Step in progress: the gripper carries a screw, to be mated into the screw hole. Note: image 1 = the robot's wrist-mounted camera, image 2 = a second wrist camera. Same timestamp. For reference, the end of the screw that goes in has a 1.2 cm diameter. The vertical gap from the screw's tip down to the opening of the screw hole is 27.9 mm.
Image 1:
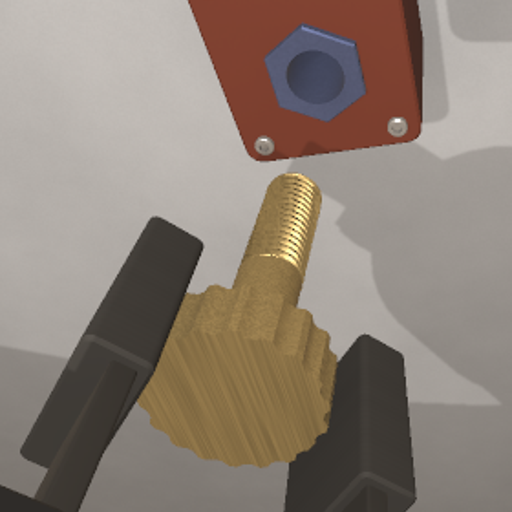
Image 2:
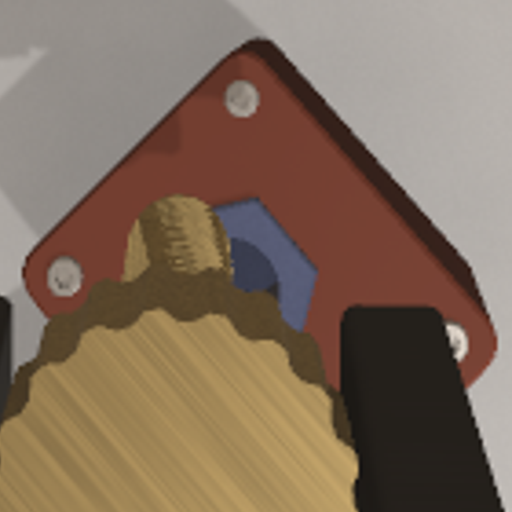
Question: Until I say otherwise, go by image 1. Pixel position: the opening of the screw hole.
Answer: (315, 78)

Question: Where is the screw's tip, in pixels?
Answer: (294, 197)

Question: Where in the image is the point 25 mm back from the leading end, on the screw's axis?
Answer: (273, 266)

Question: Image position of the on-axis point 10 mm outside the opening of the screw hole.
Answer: (310, 103)

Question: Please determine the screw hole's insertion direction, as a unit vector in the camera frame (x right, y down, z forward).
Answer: [0.08, -0.78, 0.62]

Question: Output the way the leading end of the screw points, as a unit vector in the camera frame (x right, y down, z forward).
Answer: [0.10, -0.66, 0.75]

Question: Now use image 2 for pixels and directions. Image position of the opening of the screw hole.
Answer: (231, 292)

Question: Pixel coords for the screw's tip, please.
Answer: (178, 247)

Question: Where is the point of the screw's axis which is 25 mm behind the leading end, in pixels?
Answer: (176, 332)

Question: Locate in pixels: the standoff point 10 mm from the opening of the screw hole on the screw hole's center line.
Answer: (224, 309)

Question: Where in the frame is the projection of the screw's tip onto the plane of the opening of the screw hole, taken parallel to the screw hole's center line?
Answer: (202, 208)

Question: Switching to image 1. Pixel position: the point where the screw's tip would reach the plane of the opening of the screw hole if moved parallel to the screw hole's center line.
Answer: (309, 118)

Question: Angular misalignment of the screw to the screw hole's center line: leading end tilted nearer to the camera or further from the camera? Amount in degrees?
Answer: 10 degrees further

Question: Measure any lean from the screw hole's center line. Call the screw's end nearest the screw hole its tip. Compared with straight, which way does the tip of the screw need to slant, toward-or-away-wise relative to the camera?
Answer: Toward the camera

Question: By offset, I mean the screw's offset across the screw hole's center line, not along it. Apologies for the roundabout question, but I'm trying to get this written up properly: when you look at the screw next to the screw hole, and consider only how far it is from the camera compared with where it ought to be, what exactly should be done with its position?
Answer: Move it closer to the camera

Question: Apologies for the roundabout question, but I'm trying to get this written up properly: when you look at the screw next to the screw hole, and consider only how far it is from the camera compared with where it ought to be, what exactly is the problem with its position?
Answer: It's too far from the camera

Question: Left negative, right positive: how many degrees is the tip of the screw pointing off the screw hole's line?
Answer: 3°

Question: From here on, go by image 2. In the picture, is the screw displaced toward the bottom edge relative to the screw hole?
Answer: No

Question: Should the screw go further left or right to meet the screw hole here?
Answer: right

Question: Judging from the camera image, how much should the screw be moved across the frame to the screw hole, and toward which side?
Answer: 4 mm toward the right
